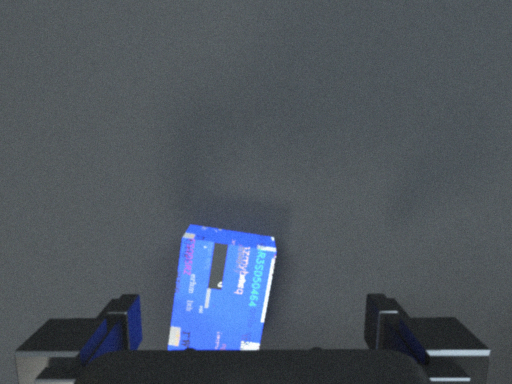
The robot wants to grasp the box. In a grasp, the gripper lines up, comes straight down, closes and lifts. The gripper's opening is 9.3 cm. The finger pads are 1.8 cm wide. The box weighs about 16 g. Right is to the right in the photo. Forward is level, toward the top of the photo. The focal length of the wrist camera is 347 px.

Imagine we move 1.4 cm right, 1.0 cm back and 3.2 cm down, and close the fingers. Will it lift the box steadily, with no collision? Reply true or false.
false
